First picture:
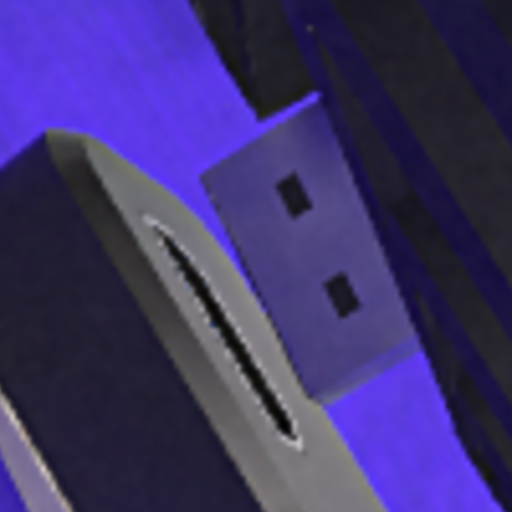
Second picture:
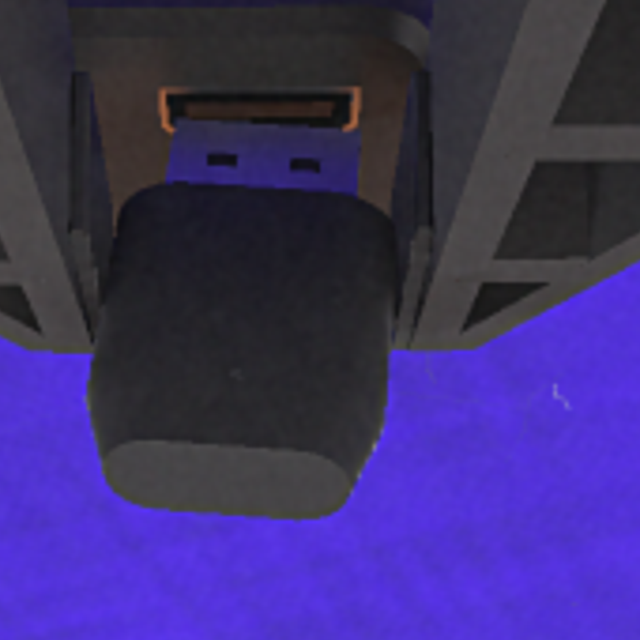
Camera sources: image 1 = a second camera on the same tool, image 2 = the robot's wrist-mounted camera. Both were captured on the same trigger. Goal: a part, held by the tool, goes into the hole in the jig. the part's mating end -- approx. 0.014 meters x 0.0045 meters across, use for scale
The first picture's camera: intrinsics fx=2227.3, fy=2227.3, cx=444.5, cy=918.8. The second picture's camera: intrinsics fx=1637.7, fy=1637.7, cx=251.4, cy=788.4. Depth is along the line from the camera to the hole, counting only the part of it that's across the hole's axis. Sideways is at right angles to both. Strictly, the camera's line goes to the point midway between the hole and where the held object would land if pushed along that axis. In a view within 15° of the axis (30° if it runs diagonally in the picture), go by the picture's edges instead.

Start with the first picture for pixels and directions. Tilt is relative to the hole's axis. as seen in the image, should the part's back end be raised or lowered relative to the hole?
it should be raised.
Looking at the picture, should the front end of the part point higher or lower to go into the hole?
lower
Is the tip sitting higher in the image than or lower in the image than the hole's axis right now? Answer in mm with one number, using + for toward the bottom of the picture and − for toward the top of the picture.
-0.5
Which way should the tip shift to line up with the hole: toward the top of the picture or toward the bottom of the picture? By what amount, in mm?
Down, 0.5 mm
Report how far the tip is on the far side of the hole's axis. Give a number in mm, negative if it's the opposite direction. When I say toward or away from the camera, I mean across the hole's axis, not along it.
0.5
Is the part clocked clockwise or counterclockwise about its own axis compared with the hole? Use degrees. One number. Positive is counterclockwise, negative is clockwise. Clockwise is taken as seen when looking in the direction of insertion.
0
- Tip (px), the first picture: [266, 297]
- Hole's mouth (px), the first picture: [229, 337]
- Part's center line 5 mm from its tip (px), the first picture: [342, 249]
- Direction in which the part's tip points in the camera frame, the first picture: [-0.86, 0.44, 0.26]
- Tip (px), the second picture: [268, 146]
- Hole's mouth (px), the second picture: [259, 117]
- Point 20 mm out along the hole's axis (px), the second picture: [261, 312]
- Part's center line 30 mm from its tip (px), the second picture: [229, 457]
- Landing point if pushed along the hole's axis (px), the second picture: [268, 120]
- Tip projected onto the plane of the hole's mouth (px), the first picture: [224, 328]
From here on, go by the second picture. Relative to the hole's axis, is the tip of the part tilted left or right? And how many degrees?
Right, 6°
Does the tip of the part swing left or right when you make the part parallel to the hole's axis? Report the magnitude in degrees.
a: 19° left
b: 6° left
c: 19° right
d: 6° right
b
